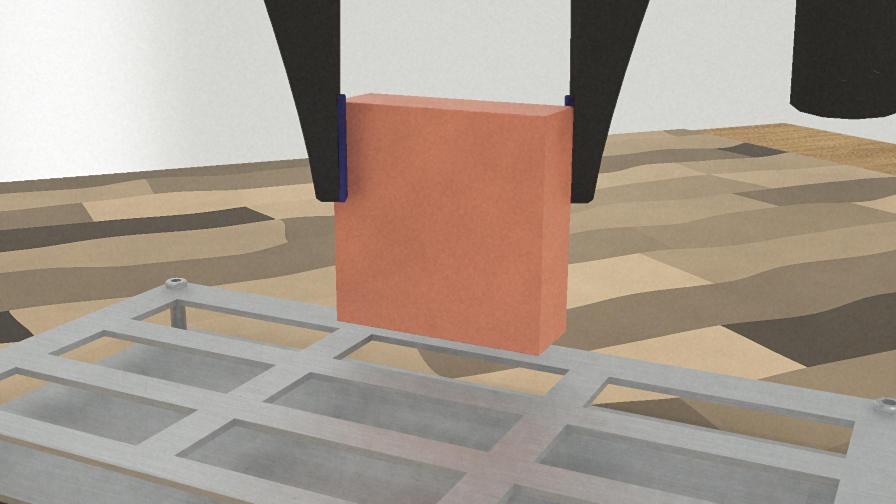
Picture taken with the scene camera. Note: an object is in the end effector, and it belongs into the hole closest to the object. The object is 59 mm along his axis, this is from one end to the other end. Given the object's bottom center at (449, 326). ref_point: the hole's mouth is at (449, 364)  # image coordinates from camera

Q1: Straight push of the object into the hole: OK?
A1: Yes. It's lined up and straight, so guide it straight in.
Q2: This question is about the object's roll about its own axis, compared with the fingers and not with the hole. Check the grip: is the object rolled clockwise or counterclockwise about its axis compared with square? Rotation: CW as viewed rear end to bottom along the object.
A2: clockwise
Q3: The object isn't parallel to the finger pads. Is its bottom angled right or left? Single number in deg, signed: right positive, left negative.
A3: 0.0
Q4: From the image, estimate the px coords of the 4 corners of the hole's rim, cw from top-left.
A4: (332, 358), (371, 334), (570, 369), (540, 399)
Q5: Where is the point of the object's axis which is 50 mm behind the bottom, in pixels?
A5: (450, 137)
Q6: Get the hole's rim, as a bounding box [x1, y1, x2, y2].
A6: [332, 334, 570, 399]
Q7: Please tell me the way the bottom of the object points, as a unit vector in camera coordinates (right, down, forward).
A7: [0.00, 0.96, 0.27]
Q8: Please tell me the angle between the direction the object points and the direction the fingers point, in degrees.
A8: 0.0 degrees
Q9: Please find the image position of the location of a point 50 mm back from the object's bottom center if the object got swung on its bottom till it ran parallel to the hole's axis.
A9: (451, 137)
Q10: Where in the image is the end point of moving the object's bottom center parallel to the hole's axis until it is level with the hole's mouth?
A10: (449, 363)
